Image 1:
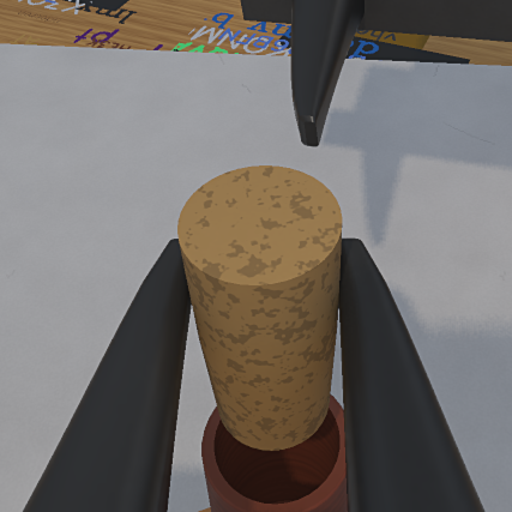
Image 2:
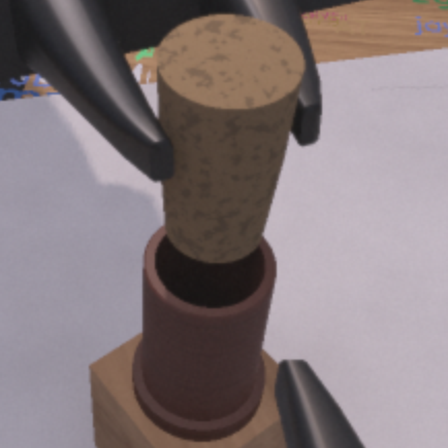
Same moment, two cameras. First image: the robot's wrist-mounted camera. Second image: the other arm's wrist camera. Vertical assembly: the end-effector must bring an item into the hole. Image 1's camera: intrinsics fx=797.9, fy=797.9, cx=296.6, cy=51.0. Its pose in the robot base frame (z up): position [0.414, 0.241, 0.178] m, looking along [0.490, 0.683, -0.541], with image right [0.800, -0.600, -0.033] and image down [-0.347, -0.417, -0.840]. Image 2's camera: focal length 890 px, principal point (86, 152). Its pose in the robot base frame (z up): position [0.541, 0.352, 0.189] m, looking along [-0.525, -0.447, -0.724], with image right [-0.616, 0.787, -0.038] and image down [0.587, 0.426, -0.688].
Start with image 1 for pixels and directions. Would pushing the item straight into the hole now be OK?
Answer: Yes. It's lined up and straight, so push it straight in.
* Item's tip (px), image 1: (273, 396)
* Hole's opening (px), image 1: (277, 439)
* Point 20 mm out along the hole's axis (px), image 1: (270, 361)
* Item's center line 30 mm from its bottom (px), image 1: (263, 261)
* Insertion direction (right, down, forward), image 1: [0.03, 0.84, 0.54]
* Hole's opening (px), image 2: (209, 261)
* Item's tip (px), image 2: (214, 223)
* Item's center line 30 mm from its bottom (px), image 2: (226, 97)
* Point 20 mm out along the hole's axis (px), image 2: (217, 190)
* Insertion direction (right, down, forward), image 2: [0.04, 0.69, 0.72]
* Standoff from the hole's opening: 11.4 mm
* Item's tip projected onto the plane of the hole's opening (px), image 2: (209, 262)
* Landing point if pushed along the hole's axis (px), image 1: (277, 439)
